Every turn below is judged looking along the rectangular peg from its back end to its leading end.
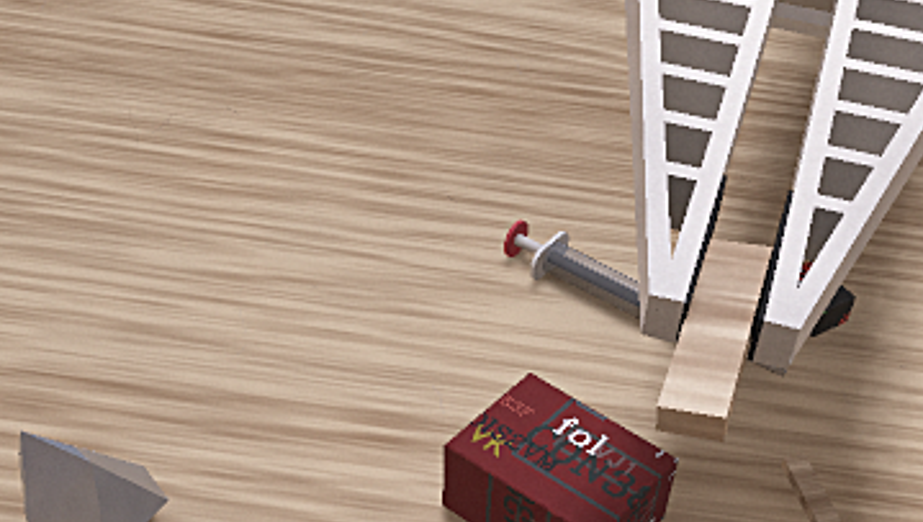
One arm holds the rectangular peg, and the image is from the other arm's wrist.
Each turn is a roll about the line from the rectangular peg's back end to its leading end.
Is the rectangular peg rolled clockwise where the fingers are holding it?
Yes

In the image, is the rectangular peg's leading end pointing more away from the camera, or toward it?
Toward
